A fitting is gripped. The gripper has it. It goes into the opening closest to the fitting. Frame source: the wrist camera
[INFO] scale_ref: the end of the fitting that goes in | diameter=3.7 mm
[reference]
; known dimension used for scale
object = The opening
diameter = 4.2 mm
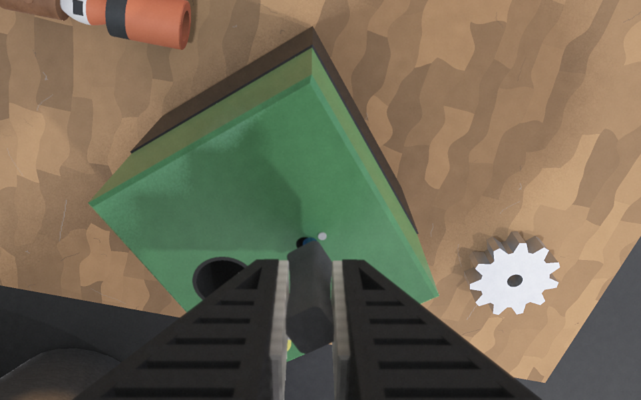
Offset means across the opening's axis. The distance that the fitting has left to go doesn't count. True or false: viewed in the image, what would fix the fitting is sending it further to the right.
False

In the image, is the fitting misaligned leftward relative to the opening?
No

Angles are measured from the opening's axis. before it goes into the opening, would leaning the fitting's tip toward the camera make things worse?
no

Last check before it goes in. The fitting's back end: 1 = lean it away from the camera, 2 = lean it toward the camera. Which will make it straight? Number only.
1

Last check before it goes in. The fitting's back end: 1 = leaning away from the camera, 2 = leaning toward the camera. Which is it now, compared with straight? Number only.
2
